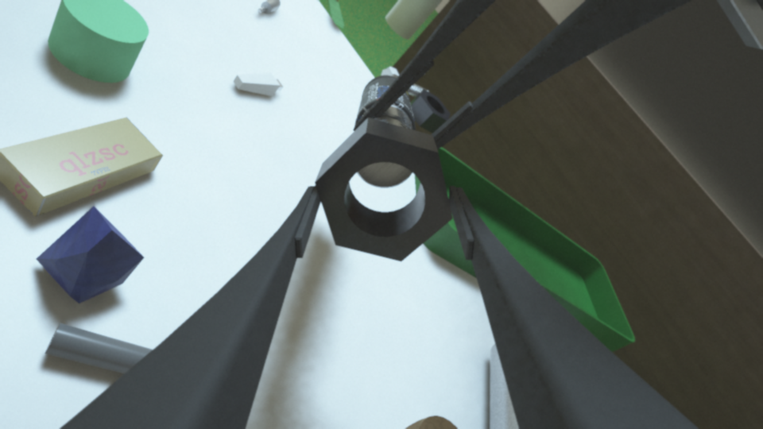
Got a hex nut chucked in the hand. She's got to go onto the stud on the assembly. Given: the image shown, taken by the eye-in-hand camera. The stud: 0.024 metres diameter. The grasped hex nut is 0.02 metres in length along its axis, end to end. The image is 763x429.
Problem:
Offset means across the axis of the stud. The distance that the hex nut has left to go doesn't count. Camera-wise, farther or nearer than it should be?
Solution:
Farther

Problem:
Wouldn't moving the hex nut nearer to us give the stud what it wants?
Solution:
Yes

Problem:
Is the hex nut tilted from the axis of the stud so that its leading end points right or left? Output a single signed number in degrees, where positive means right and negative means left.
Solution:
0.0
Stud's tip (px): [384, 158]
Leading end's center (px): [384, 178]
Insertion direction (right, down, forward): [0.01, -0.41, 0.91]
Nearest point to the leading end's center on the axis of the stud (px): [384, 163]
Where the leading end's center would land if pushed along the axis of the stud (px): [384, 173]
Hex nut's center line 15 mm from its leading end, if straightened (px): [384, 194]
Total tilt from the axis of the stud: 0.0°
